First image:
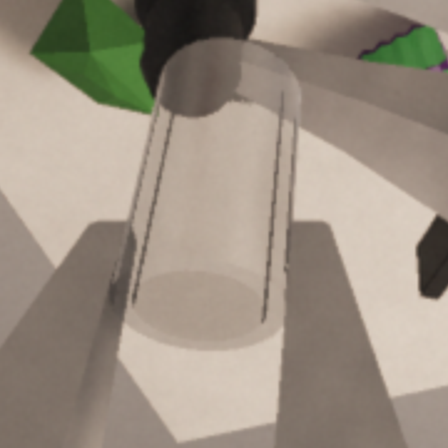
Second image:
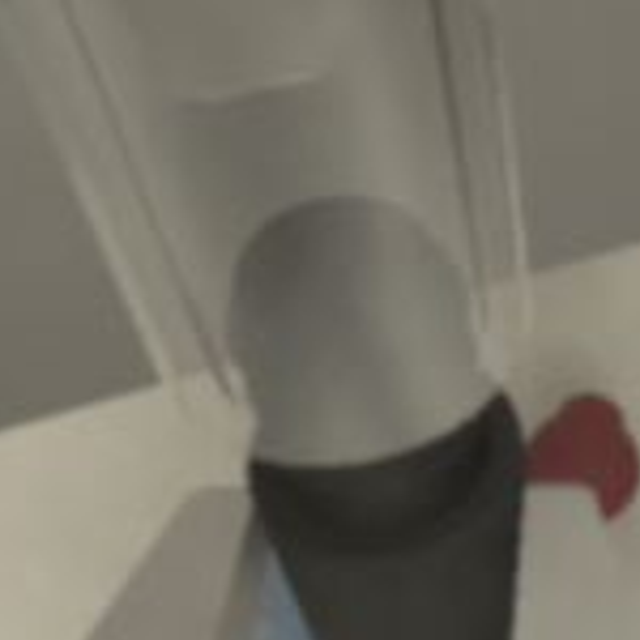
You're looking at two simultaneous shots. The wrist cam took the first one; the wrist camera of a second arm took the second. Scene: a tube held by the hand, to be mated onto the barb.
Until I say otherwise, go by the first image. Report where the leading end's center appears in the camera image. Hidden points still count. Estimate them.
[231, 93]

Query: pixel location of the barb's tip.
[189, 88]

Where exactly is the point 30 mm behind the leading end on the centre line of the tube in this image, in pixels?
[208, 250]

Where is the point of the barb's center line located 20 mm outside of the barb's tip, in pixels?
[180, 186]

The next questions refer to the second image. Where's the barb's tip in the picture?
[335, 264]

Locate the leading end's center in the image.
[348, 326]

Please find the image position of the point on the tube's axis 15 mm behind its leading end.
[289, 109]

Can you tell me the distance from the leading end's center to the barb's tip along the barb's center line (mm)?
1.3 mm

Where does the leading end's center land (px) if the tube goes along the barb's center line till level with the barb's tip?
[352, 340]

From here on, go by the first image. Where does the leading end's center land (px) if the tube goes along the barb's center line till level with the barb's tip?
[231, 88]

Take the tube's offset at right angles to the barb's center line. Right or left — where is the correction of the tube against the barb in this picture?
Left

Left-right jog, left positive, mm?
6.3 mm

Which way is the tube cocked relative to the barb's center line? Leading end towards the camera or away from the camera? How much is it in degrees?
Towards, 1°

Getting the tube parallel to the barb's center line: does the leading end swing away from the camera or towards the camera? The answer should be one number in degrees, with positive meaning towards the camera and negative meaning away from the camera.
-1

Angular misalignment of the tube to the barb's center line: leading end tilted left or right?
Right

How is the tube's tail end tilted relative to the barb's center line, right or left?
Left

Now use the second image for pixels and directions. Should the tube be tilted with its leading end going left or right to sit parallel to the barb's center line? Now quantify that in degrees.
0°

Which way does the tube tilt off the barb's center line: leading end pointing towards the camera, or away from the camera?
Towards
